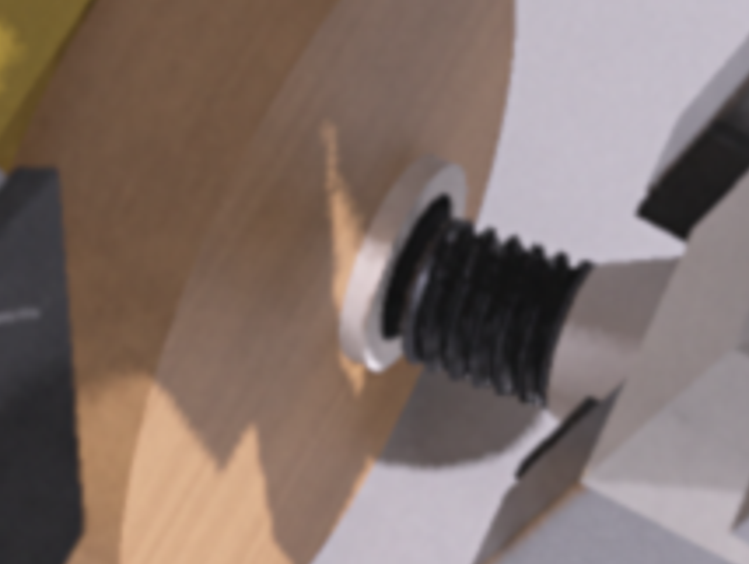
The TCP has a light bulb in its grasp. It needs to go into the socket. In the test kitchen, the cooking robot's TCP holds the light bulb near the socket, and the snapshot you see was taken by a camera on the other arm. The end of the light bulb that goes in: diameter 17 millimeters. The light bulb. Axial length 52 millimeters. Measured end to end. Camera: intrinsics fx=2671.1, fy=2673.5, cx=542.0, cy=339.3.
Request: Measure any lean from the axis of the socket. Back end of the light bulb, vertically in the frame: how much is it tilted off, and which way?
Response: 4°, up

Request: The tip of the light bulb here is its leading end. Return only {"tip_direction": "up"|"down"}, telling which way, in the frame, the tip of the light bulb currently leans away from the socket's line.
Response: {"tip_direction": "down"}

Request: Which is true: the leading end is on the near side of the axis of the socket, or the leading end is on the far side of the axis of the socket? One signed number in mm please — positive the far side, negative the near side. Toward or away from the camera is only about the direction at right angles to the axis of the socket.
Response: -6.7

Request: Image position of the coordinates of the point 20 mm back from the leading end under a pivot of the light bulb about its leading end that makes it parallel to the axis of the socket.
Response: (602, 361)

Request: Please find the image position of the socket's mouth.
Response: (416, 267)

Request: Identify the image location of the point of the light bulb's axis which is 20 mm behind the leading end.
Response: (606, 348)

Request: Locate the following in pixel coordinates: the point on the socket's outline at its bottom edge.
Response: (386, 342)

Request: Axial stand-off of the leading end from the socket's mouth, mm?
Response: 4.3 mm

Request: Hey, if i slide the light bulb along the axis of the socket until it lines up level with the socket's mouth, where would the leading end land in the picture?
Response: (395, 274)

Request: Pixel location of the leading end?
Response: (431, 289)
